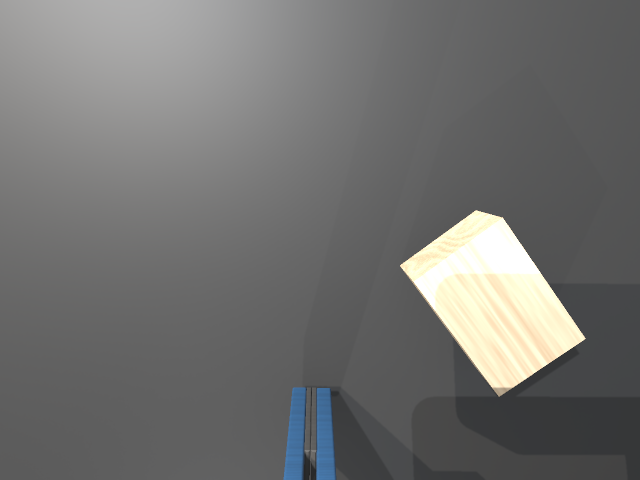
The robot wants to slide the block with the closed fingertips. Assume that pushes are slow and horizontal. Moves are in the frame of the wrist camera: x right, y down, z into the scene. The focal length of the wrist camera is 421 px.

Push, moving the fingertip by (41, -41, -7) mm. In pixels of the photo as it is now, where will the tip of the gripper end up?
(458, 276)

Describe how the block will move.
It slides, and turns clockwise by about 40° (seen from above).
